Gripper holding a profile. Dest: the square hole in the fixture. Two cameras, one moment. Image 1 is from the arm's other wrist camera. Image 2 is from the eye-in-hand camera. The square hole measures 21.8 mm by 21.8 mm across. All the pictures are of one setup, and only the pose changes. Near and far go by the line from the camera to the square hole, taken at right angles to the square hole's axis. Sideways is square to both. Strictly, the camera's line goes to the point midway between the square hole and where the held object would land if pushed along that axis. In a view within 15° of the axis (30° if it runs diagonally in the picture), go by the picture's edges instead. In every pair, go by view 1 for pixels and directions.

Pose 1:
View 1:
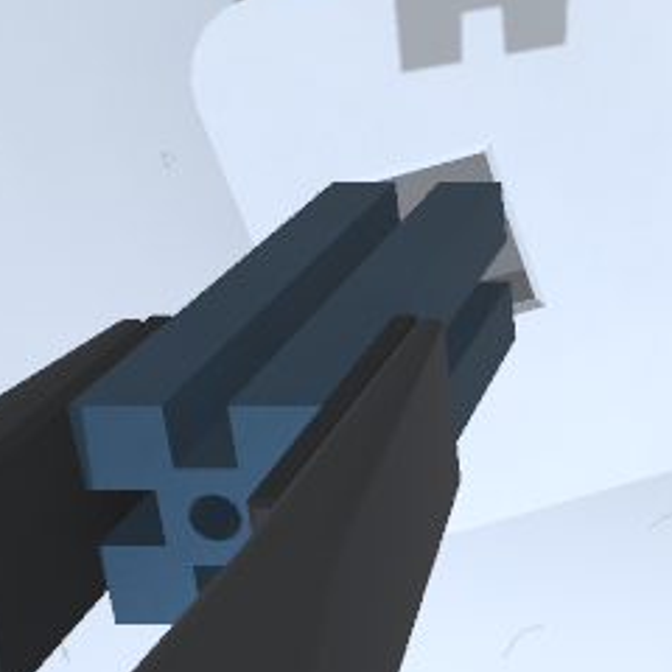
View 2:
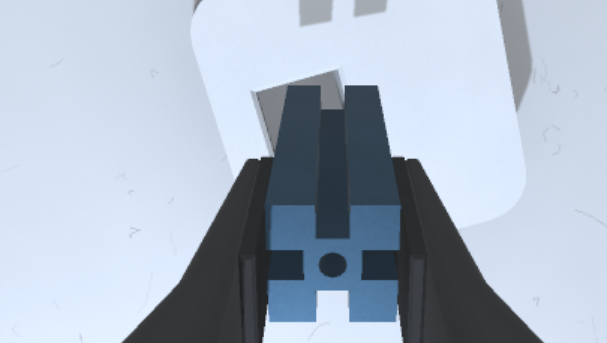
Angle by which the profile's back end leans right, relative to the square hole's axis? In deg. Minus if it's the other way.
-5

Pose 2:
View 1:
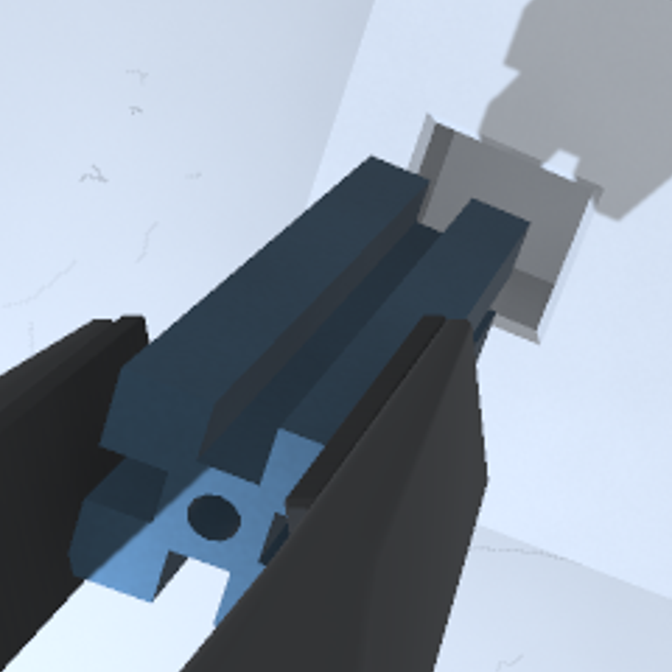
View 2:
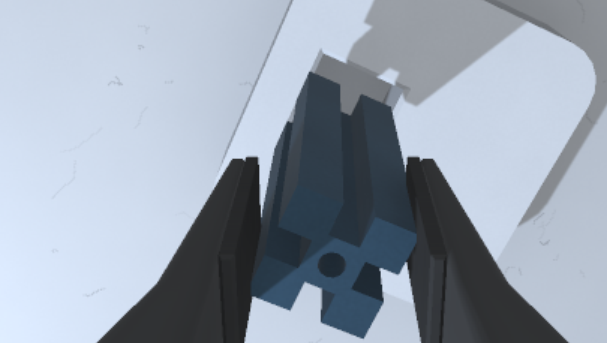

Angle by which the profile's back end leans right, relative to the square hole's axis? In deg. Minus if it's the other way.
0

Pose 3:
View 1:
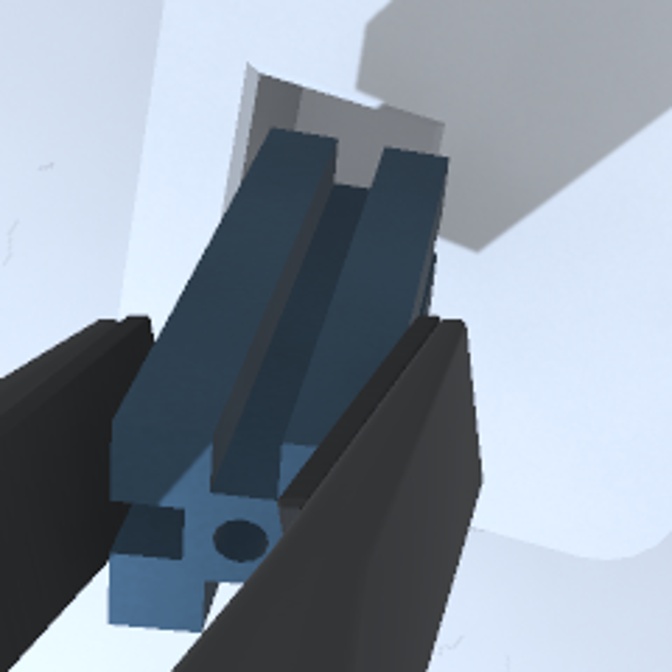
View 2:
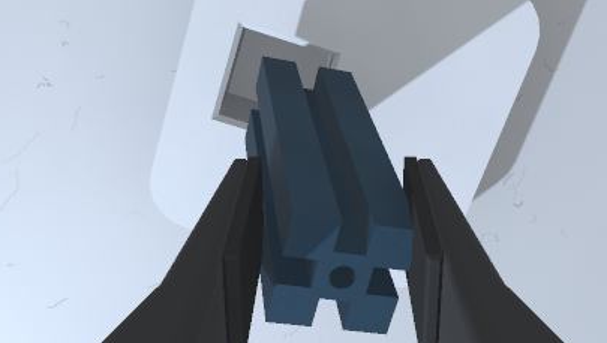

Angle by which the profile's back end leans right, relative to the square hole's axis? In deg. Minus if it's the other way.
8

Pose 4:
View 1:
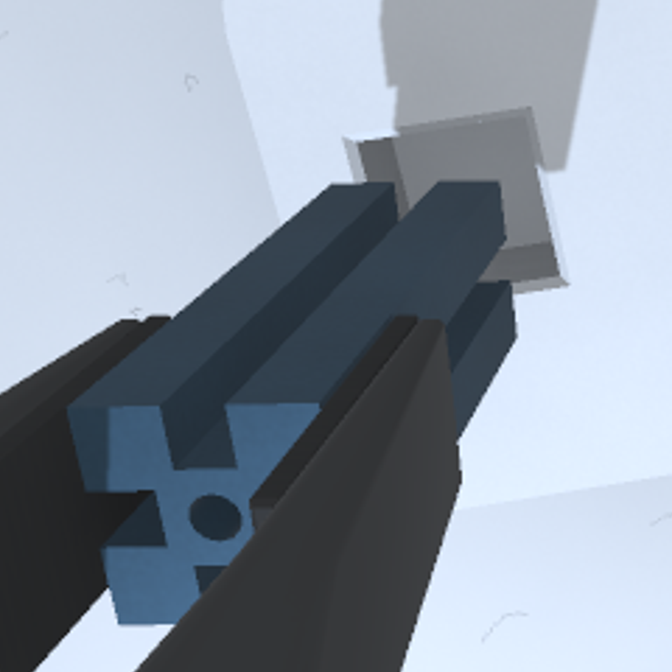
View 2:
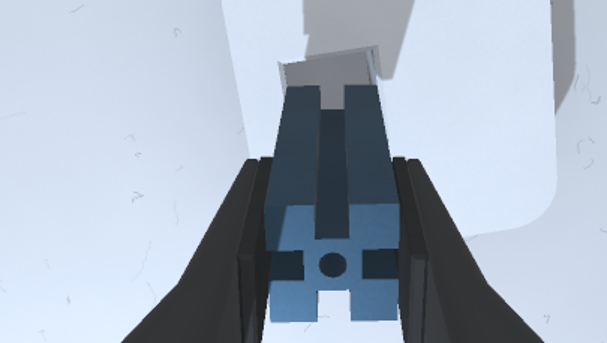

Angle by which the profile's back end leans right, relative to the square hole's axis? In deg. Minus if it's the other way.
-3
